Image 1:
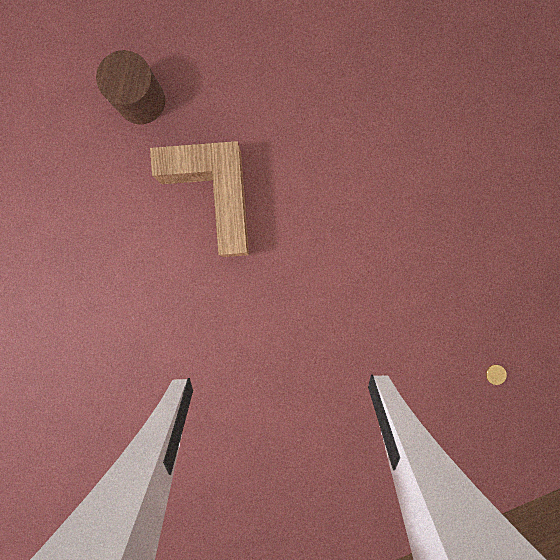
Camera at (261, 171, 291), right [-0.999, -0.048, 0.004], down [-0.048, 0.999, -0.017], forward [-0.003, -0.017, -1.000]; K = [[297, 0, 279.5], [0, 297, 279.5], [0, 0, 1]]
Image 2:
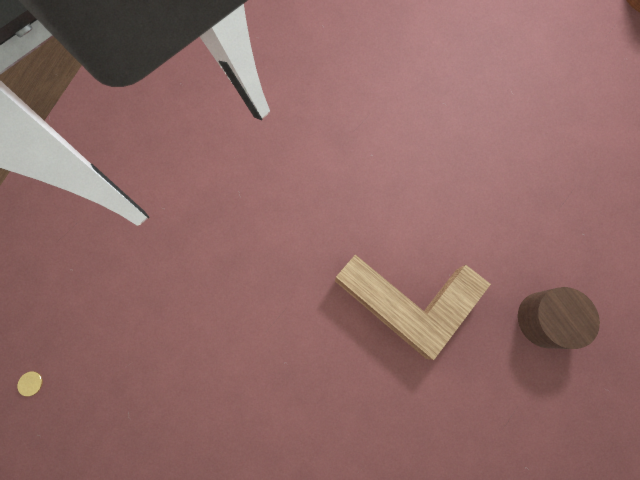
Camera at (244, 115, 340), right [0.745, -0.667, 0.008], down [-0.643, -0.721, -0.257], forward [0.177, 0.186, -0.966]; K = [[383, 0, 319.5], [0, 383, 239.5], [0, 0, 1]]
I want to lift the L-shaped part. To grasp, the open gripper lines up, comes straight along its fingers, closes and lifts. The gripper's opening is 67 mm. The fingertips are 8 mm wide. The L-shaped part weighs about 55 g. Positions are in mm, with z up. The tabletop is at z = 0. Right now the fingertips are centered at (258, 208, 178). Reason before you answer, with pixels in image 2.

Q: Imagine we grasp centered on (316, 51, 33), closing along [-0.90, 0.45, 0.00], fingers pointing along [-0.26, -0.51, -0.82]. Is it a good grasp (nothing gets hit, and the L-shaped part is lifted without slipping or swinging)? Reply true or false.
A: Open fingertips: (399, 352) and (480, 329)
Their height above the table: 33 mm
Way in: clear.
Between the pads: nothing. They close 10 mm short of it.
Answer: false
